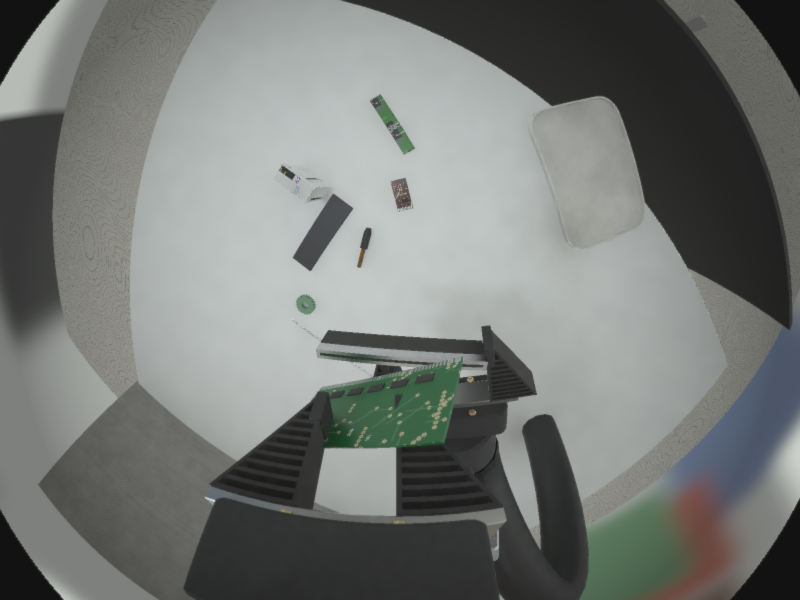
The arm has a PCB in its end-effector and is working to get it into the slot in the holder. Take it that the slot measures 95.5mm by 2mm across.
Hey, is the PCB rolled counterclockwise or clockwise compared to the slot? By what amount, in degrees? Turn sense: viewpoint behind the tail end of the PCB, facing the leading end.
Counterclockwise, 28°
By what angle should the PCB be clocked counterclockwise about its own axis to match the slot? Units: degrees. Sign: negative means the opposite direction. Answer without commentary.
-28
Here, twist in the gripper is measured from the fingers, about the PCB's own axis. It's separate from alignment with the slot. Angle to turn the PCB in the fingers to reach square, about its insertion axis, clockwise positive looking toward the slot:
+28°
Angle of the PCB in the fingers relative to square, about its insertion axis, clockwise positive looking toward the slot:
-28°
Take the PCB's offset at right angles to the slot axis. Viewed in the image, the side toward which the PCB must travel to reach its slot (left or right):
Right
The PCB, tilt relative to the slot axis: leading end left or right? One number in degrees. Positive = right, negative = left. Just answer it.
12
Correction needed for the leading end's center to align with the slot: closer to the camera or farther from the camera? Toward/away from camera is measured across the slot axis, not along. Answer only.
Closer
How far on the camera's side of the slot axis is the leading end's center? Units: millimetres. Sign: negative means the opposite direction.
-6.3
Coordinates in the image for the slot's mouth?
[399, 361]
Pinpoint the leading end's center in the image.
[382, 376]
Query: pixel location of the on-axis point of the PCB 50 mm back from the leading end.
[341, 443]
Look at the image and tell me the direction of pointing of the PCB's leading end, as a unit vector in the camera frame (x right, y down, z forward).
[0.31, -0.38, 0.87]
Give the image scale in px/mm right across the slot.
1.8
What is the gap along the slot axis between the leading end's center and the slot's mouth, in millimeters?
8.3 mm
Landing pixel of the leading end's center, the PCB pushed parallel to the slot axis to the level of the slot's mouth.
[384, 367]
